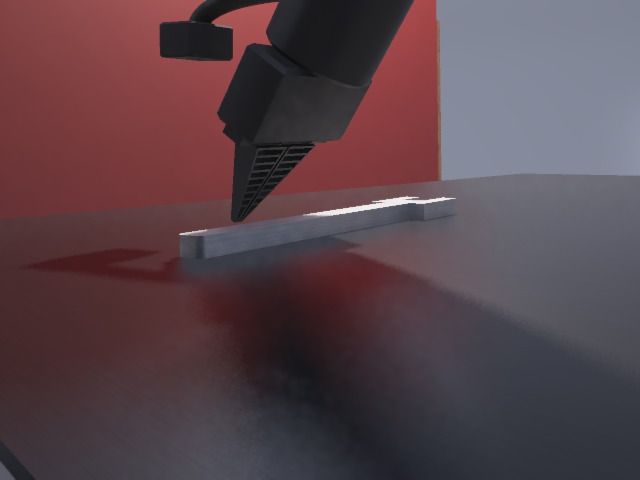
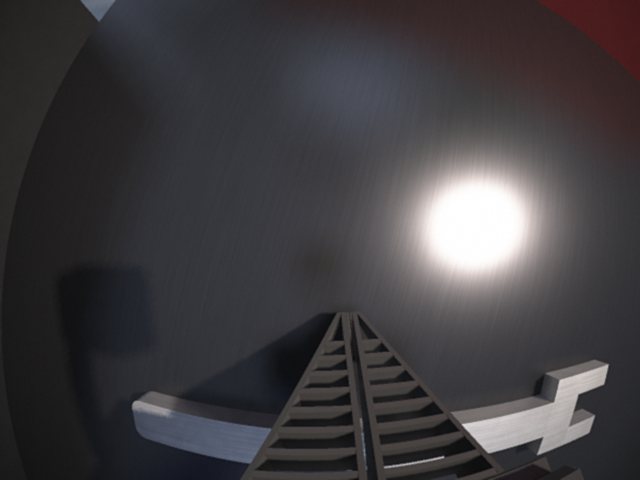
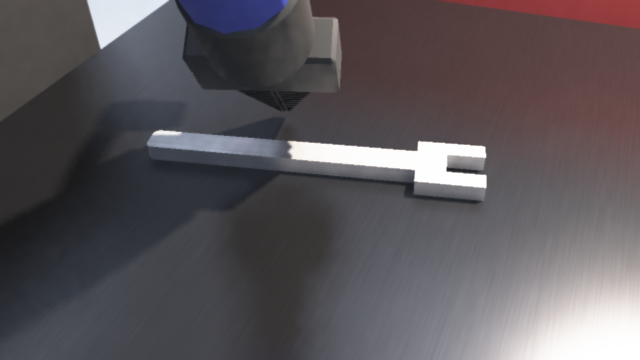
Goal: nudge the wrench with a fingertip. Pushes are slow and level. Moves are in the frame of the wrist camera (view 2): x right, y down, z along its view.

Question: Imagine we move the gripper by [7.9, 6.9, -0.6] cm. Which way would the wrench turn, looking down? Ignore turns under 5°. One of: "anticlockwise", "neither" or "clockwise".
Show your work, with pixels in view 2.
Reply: The push goes from [348, 315] to [499, 435].
In view 2, it goes mostly right.
The center of mass is at [435, 439].
The push's line passes above the center of mass.
Pushing right, above the center of mass, turns it clockwise.
Answer: clockwise

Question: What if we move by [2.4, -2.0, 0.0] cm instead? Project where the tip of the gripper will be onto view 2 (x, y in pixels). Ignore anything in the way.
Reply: [410, 262]

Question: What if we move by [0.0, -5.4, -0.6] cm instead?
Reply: [350, 171]

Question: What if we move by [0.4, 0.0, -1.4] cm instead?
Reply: [365, 326]

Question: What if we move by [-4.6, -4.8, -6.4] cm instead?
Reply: [135, 140]
